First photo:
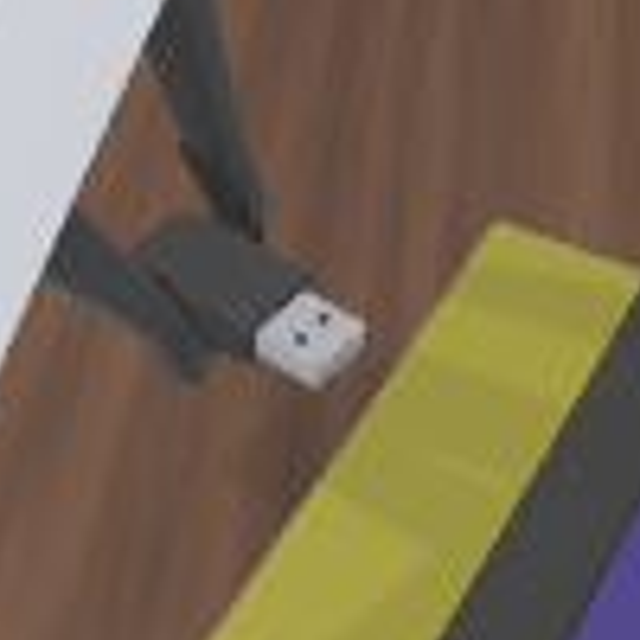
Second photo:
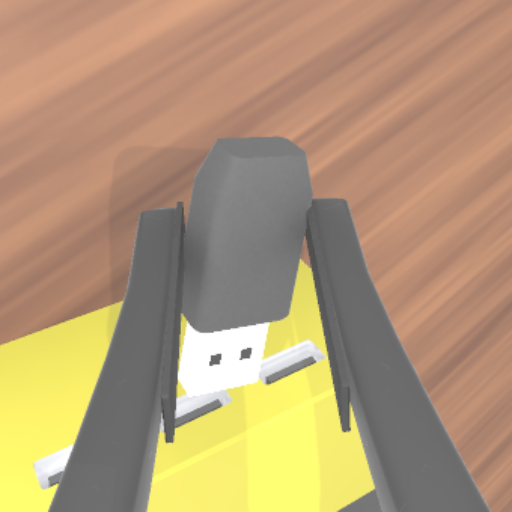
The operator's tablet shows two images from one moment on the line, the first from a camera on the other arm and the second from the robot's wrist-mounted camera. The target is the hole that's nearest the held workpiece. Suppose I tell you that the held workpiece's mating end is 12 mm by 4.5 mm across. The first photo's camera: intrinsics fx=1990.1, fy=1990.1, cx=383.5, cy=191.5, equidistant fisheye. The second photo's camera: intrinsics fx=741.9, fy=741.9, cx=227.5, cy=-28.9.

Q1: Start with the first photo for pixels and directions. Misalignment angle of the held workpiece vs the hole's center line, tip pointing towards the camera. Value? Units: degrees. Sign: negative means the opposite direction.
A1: 8
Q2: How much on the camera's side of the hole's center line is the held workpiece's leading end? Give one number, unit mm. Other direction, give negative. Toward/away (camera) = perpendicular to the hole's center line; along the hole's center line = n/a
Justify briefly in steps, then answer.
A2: The first photo: tip at (341, 357), hole at (388, 412)
The second photo: tip at (217, 380), hole at (191, 405)
Let g be the gap along the axis, d the offset away from the first photo's camera, and s the offset downward in the first photo
s ≈ -5.1 mm
In the first photo it looks 9.5 mm out along the axis: 0.97 g - 0.26 d = 9.5
In the second photo it looks 3.1 mm out along the axis: 0.71 g + 0.68 d + 0.18 s = 3.1
Solving: g = 8.9 mm, d = -3.4 mm
Answer: 3.4
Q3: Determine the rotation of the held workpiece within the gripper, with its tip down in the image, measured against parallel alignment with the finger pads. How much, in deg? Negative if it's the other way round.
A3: 13
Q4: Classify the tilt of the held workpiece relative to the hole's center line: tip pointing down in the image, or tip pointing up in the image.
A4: Down
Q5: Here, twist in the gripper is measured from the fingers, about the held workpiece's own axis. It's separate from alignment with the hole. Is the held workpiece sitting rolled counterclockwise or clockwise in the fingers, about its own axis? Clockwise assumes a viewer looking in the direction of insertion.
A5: Counterclockwise
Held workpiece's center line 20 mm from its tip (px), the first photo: (240, 297)
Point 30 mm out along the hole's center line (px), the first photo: (213, 343)
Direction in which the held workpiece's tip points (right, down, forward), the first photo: [0.79, 0.43, -0.44]
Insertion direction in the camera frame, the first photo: [0.90, 0.32, -0.30]
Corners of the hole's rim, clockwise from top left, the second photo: (148, 410), (218, 379), (233, 401), (162, 434)
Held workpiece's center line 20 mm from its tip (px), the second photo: (240, 260)
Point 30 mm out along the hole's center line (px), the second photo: (187, 243)
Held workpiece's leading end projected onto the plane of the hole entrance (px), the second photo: (218, 428)
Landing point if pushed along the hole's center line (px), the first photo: (395, 377)
